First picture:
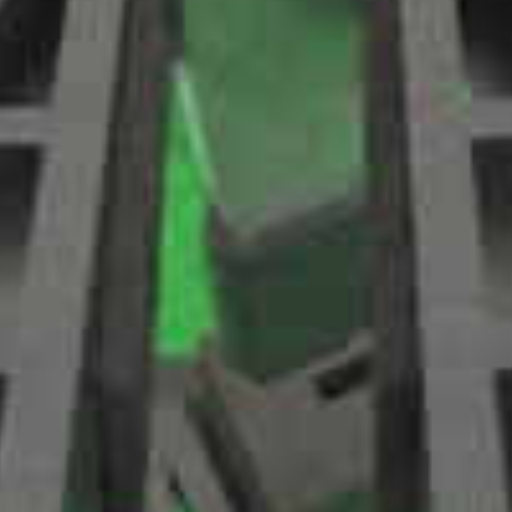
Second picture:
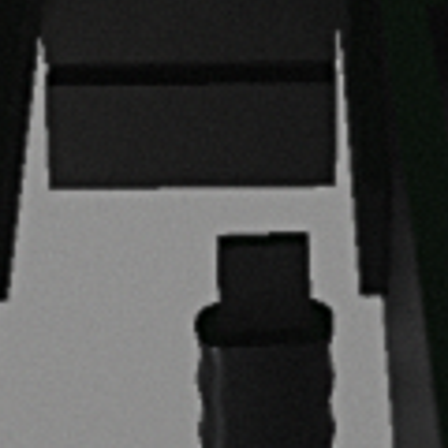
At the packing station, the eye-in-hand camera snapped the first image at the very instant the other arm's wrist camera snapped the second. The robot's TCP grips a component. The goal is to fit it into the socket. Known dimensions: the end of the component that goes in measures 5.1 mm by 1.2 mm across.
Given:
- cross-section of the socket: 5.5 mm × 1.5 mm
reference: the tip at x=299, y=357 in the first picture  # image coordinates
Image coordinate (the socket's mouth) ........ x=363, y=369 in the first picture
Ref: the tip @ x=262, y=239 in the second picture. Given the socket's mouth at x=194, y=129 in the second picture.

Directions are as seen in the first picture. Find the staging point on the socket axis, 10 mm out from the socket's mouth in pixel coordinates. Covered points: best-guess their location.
x=363, y=304
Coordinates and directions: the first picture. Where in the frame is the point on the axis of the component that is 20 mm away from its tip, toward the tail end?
x=286, y=218
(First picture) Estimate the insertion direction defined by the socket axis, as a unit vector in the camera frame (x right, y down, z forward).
[0.01, 0.54, 0.84]
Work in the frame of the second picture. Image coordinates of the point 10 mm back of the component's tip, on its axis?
x=265, y=385
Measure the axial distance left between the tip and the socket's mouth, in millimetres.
7.2 mm
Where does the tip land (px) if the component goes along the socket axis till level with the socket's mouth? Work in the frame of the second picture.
x=262, y=130
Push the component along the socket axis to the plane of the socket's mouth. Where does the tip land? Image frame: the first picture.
x=301, y=401
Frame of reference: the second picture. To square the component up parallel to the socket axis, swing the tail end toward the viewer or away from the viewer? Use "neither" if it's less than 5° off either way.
neither
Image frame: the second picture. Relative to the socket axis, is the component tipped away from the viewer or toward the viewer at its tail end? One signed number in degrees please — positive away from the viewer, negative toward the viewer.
-0.7
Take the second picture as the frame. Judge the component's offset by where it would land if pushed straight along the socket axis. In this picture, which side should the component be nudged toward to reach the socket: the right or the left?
It should be nudged toward the left.
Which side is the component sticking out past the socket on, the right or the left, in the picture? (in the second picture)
right
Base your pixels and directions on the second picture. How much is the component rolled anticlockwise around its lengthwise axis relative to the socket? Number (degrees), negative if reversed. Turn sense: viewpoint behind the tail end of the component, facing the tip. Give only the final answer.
-1.7
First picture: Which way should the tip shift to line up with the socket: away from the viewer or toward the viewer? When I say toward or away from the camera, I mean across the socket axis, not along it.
Away
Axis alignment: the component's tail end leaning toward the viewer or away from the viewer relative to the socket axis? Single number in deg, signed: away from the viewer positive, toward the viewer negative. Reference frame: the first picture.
-1.0
